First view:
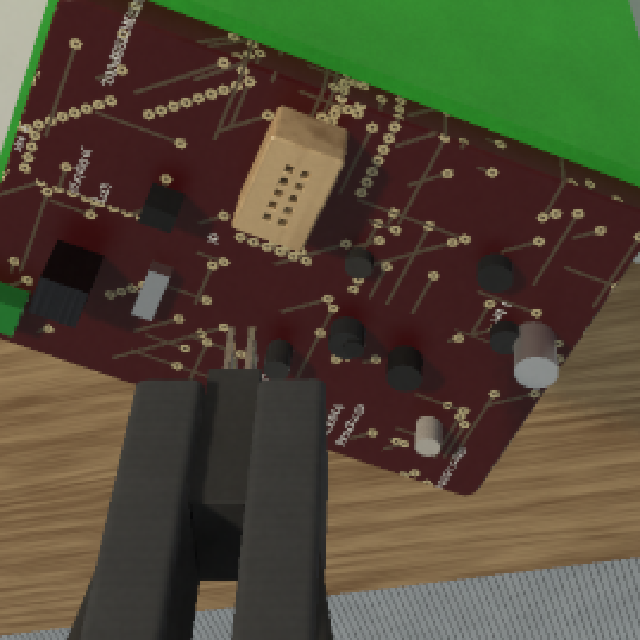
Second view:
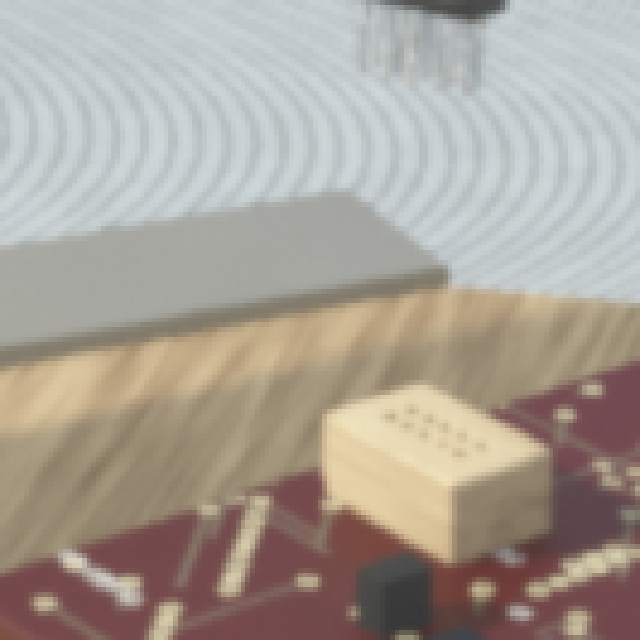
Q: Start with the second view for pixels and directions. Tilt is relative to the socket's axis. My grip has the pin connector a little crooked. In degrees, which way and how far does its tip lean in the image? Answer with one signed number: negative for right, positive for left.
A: 4°
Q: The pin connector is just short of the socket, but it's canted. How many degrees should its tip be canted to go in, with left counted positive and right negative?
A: -4°
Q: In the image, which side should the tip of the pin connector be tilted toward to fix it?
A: Right
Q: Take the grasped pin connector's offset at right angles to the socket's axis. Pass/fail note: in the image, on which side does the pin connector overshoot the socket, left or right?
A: Left
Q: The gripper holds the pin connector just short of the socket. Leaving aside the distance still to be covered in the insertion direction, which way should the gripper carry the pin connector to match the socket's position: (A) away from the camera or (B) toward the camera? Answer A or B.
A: B
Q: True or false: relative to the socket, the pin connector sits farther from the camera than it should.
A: True
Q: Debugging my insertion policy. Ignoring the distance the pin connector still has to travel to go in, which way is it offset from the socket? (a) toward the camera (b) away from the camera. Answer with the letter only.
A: b
